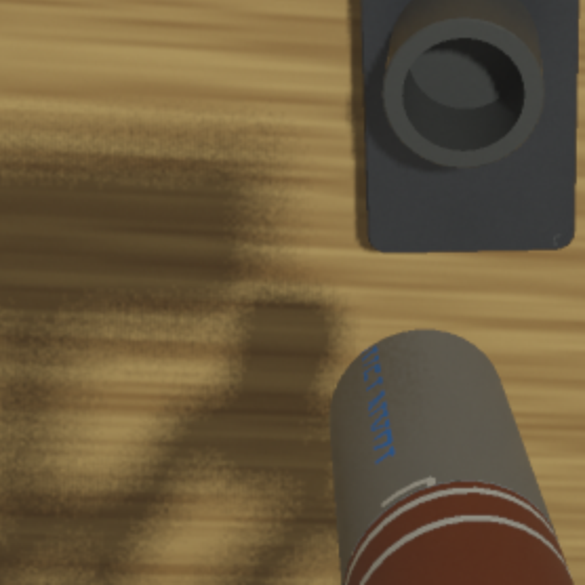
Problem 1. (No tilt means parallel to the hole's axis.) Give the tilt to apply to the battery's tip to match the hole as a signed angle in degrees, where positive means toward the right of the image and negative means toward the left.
+8°

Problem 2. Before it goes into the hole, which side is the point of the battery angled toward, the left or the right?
It's angled toward the left.

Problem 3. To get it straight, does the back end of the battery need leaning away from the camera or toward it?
Away from the camera

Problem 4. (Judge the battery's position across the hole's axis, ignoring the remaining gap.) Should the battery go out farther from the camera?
No

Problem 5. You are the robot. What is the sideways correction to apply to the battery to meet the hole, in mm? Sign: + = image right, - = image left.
+4.2 mm

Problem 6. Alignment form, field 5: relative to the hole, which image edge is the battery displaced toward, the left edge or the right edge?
Left edge

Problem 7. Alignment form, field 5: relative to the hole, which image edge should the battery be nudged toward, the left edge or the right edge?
Right edge
